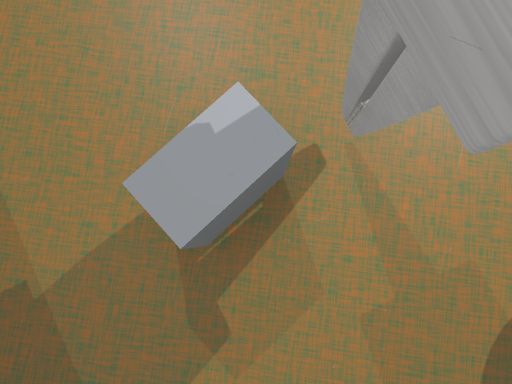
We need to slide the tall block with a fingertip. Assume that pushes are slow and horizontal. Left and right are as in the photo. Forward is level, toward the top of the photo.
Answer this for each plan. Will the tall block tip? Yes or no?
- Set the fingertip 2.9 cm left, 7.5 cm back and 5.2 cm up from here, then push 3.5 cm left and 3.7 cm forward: Yes
